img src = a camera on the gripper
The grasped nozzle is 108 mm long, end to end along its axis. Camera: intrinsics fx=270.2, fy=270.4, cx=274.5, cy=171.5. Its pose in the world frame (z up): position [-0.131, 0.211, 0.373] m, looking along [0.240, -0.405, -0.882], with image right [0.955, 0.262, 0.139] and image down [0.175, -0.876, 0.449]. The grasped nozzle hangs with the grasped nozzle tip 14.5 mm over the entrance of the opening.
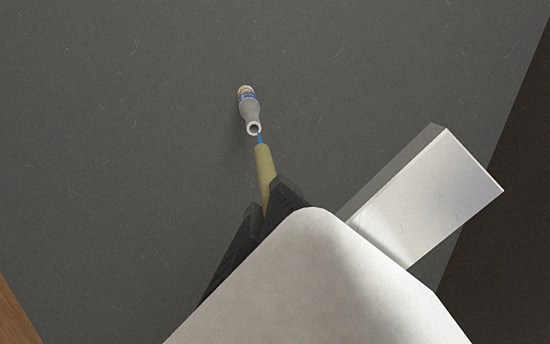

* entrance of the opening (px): x=254, y=128
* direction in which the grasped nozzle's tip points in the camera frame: [-0.14, -0.51, 0.85]
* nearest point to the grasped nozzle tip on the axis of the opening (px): x=255, y=134
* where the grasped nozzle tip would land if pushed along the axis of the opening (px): x=256, y=126
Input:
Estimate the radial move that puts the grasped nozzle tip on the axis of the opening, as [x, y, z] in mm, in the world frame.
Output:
[-1.3, -2.2, 0.0]
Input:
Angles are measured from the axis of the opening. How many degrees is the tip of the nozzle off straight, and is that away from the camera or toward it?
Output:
4°, toward the camera
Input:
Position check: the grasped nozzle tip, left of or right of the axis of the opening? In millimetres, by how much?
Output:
right, 2.2 mm
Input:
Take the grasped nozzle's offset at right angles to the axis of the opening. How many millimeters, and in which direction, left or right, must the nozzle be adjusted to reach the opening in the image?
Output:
2.2 mm, left
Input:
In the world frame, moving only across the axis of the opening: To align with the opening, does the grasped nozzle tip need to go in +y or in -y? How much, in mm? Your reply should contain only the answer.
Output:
-y, 2.2 mm
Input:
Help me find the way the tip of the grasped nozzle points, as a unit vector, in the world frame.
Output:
[-0.02, 0.07, -1.00]
